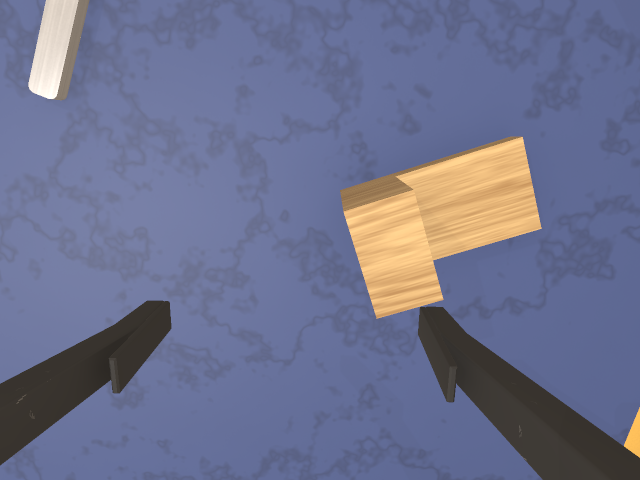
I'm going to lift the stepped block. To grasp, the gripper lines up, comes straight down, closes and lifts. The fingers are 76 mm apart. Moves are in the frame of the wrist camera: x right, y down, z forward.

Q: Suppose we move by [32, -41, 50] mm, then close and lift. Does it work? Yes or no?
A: Yes

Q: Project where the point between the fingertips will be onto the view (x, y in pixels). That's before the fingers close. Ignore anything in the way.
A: [377, 199]
